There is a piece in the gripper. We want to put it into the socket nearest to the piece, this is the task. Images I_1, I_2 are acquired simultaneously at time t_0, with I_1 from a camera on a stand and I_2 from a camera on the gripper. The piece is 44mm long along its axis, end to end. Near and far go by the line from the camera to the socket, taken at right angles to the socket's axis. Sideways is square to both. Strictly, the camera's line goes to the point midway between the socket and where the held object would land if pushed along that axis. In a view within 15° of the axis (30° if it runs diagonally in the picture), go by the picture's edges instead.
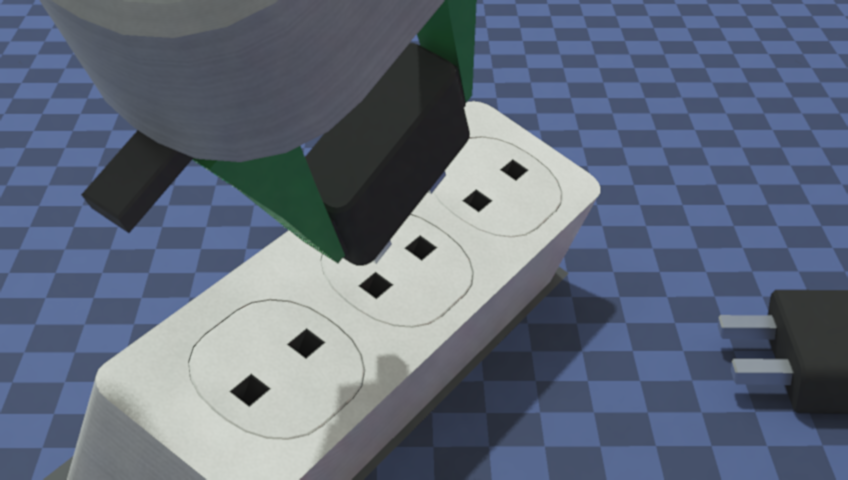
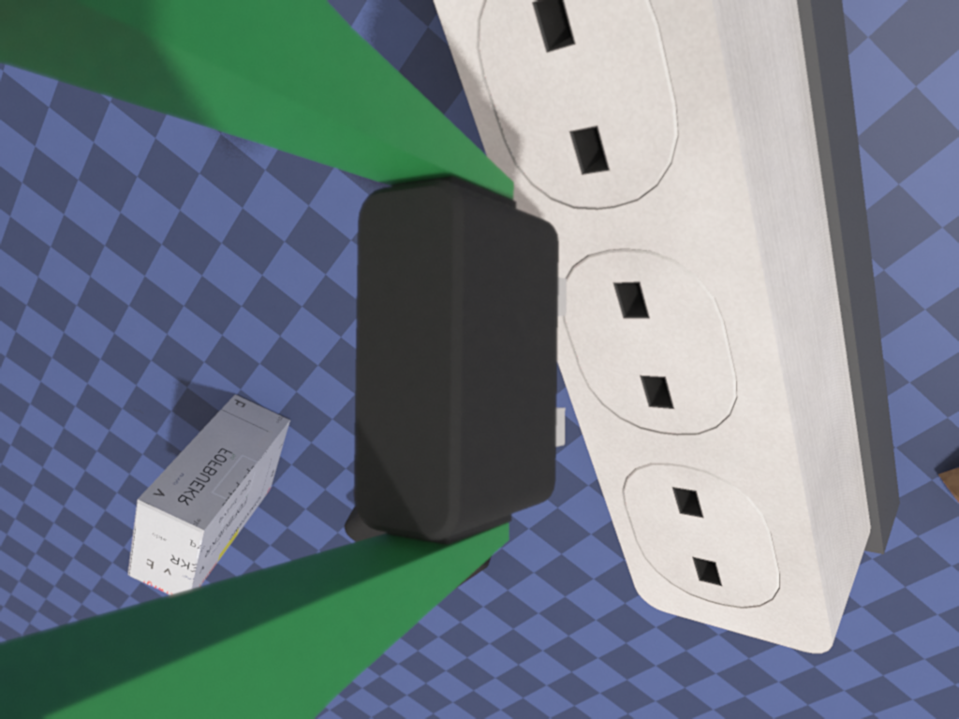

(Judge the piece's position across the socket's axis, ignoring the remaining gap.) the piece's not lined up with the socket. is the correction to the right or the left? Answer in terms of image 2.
to the right
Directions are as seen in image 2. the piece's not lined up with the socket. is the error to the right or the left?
to the left
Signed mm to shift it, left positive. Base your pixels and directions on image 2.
-11 mm
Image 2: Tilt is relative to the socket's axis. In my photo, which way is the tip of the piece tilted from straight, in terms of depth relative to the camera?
Away from the camera
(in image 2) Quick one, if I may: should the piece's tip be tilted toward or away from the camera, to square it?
Toward
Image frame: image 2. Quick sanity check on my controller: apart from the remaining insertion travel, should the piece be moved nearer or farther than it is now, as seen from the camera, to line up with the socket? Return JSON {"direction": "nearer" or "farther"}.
{"direction": "farther"}
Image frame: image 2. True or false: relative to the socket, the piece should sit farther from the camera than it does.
True
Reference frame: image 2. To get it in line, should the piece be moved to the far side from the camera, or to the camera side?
To the far side from the camera, 9 mm.
